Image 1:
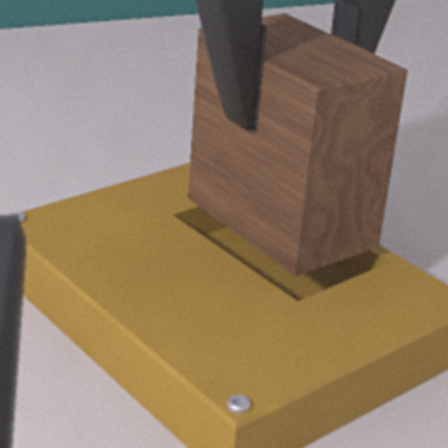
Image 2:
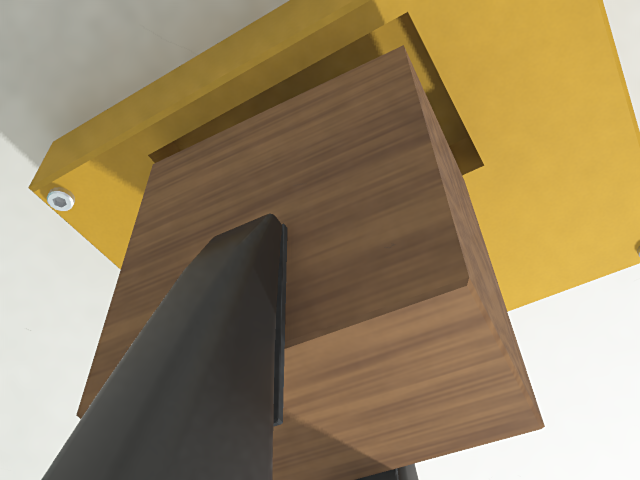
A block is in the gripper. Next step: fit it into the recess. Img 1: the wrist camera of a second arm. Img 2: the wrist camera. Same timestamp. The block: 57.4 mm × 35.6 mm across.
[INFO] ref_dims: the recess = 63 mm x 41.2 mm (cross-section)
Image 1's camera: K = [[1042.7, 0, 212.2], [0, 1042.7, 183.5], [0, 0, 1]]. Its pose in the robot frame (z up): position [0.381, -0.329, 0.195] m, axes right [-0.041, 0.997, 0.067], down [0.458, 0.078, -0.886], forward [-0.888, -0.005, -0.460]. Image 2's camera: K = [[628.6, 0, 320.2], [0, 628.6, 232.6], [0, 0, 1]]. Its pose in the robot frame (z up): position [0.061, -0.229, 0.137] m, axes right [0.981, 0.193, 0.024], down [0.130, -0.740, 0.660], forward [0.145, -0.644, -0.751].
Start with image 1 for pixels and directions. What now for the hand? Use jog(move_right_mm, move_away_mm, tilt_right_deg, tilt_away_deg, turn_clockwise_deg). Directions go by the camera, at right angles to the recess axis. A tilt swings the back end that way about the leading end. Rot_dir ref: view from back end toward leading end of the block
jog(-0.1, -1.7, 0, 0, -3)
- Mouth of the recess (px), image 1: (278, 237)
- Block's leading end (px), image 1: (280, 222)
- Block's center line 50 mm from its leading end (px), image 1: (295, 83)
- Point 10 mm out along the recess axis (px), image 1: (281, 211)
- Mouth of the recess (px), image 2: (318, 160)
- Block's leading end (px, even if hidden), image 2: (311, 171)
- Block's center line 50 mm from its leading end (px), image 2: (315, 357)
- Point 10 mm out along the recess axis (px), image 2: (319, 187)
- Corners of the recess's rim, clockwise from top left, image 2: (147, 155), (407, 11), (484, 165), (253, 269)
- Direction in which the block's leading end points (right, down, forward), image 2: [-0.02, -0.66, 0.75]
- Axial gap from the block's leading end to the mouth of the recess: 4.8 mm
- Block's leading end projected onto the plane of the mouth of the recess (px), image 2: (311, 158)
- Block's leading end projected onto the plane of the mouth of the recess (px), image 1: (278, 235)
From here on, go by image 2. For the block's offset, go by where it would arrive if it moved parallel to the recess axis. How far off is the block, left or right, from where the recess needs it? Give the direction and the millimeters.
1.6 mm left
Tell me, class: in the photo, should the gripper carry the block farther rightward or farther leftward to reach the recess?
It should carry it farther rightward.
